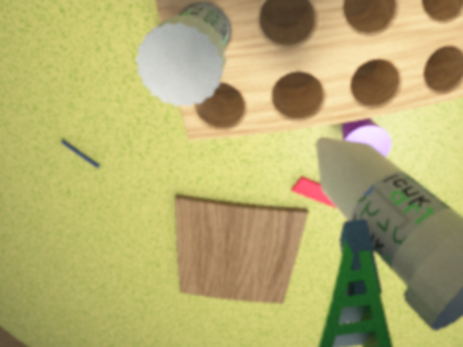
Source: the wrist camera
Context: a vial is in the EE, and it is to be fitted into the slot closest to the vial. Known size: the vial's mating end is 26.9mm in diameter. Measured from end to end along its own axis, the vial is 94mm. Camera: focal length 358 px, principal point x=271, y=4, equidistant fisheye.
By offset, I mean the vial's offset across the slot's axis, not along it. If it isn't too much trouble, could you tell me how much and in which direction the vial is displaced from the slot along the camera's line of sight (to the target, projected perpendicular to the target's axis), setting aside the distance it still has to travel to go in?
6.7 mm away from the camera
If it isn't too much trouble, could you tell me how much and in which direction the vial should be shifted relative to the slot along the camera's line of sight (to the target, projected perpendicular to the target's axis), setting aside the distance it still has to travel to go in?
6.7 mm toward the camera
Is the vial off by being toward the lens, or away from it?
Away from the lens, 6.7 mm.
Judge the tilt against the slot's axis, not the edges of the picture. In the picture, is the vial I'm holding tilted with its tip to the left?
Yes
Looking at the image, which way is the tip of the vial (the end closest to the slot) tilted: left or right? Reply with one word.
left
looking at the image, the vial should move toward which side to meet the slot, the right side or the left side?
the left side
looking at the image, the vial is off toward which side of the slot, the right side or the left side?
the right side
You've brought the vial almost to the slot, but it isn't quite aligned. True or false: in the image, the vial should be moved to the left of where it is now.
True
